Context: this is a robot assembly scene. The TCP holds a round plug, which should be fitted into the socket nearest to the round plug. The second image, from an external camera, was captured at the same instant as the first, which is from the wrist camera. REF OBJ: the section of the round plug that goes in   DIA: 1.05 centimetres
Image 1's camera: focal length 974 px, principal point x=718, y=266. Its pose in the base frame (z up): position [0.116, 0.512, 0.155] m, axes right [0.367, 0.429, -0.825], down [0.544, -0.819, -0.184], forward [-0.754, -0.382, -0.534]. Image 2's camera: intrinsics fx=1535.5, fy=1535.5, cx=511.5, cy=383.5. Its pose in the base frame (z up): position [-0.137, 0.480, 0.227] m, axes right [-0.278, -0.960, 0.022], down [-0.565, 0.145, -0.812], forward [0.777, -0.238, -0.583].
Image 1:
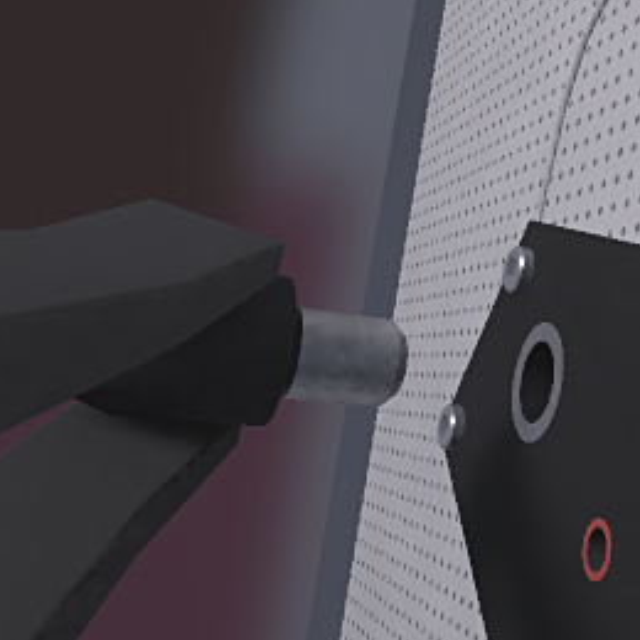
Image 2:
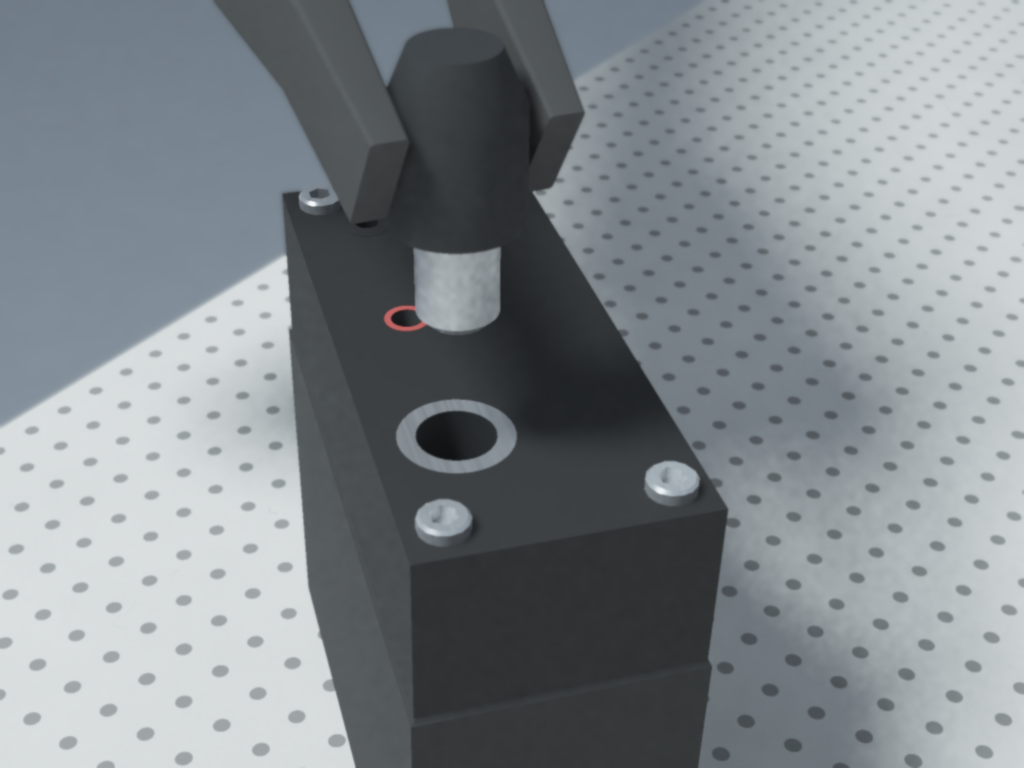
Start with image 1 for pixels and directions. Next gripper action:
It's lined up and straight, so guide it straight in.
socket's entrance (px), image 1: x=536, y=381
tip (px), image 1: x=397, y=364
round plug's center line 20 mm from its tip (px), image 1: x=217, y=343
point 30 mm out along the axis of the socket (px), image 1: x=296, y=350
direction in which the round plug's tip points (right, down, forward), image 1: [0.81, 0.17, 0.56]
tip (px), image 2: x=458, y=319
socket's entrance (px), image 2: x=456, y=435
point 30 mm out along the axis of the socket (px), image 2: x=456, y=237
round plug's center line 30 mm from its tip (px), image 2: x=454, y=94
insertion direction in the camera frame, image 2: [-0.02, 0.81, 0.58]
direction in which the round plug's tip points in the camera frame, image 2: [-0.01, 0.83, 0.56]
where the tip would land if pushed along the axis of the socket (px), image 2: x=457, y=435
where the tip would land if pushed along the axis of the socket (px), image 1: x=536, y=382
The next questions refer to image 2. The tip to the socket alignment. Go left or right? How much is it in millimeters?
left, 0.2 mm
